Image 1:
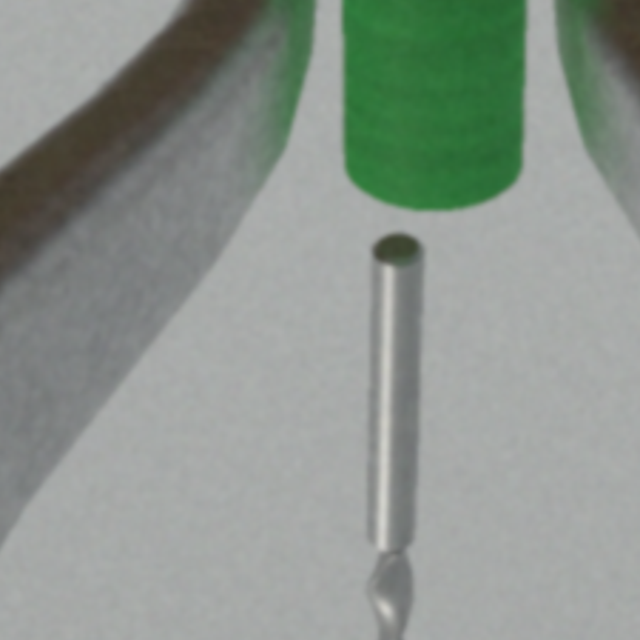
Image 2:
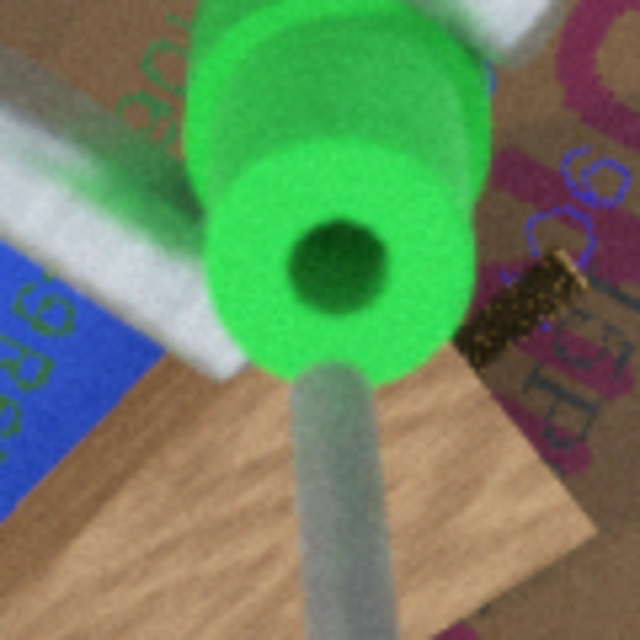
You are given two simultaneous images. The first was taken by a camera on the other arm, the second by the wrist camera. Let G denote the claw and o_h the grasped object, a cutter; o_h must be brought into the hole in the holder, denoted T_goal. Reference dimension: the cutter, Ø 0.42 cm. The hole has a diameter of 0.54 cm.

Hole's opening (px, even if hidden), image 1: (433, 165)
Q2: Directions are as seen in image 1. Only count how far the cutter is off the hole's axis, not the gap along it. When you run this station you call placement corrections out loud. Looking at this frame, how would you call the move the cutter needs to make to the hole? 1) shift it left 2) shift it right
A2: 2
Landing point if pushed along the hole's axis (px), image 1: (398, 154)
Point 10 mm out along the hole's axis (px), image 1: (432, 275)
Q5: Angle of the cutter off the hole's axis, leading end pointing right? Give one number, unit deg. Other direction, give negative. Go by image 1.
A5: 1
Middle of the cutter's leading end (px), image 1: (398, 245)
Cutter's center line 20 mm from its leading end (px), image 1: (393, 440)
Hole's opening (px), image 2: (339, 269)
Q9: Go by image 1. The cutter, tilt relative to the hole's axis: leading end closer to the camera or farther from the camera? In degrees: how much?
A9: 4 degrees closer
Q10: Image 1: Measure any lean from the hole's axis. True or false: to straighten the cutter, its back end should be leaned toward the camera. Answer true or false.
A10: true
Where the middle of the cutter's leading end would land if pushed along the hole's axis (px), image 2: (330, 325)
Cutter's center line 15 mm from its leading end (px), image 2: (344, 546)
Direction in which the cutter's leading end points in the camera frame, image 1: [0.03, -0.88, -0.47]
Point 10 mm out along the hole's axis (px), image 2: (340, 350)
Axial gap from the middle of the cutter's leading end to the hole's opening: 8.3 mm
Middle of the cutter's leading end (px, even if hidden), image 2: (331, 394)
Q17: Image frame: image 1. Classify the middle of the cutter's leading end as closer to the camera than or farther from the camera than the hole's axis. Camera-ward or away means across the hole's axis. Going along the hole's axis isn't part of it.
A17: Farther
